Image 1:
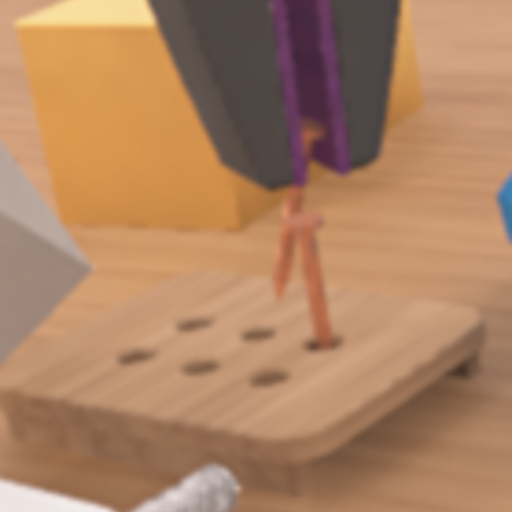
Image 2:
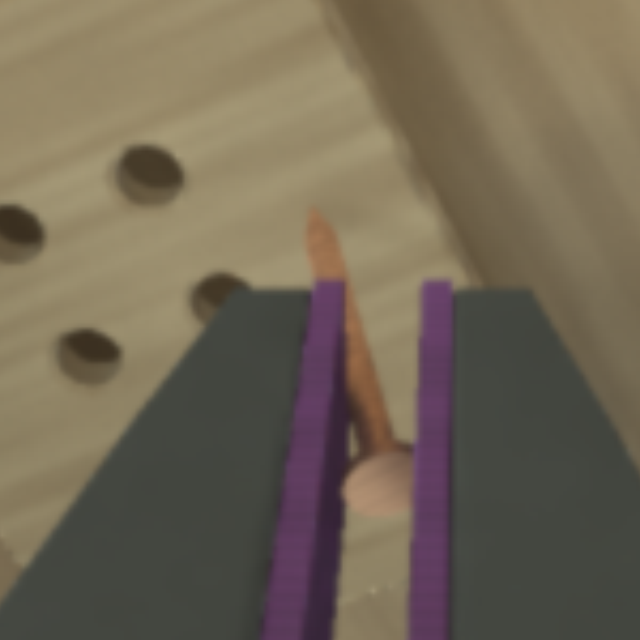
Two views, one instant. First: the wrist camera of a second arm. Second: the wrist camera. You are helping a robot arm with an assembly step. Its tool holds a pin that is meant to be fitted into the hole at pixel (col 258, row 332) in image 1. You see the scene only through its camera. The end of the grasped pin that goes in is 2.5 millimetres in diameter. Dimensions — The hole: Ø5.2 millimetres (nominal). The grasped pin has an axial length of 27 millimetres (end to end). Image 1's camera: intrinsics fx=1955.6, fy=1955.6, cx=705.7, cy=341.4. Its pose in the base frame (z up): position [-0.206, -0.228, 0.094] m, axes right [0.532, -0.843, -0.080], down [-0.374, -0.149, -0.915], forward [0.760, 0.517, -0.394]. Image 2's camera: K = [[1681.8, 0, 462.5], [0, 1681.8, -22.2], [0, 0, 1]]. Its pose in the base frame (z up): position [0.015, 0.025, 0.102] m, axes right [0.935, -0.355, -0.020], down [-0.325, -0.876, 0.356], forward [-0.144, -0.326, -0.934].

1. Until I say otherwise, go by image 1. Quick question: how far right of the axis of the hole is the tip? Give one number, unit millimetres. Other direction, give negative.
3.4
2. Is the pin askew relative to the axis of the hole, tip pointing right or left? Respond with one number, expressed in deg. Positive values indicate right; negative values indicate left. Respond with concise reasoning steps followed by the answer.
Tip at [277, 301]
20 mm back along its center line: [299, 173]
If it were straight, that would be at [254, 171]
The difference has a component of 43.7 px right
At about 7.16 px/mm, that's 43.7 / 7.16 = 6.1 mm
Its rear end leans asin(6.1 / 20) = 18° that way, so its tip points left
Answer: -18
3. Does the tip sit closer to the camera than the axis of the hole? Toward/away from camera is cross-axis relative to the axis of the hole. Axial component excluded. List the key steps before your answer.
Image 1: tip at [277, 301], hole at [258, 332]
Image 2: tip at [312, 208], hole at [222, 307]
Let g be the gap along the axis, d the offset away from image 1's camera, and s the offset to the right in image 1
s ≈ 3.4 mm
In image 1 it looks 4.0 mm out along the axis: 0.93 g + 0.36 d = 4.0
In image 2 it looks -8.6 mm out along the axis: 0.55 g - 0.83 d + 0.07 s = -8.6
Solving: g = 0.1 mm, d = 10.7 mm
Answer: No
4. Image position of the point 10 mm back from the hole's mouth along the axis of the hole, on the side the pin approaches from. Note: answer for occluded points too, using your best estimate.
[246, 266]
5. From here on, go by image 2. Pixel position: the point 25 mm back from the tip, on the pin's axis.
[379, 455]
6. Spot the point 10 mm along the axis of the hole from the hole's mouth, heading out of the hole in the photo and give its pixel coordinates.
[201, 383]
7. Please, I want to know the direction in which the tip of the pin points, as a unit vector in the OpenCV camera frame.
[-0.24, -0.50, 0.83]
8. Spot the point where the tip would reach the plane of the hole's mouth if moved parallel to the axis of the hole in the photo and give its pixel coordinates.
[312, 207]
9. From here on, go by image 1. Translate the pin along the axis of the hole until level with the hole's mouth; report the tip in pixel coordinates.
[277, 302]
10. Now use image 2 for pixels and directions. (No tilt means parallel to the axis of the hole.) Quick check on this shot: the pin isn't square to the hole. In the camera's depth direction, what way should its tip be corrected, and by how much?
Away from the camera, 6°
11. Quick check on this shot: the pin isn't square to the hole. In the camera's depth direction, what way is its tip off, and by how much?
Toward the camera, 6°
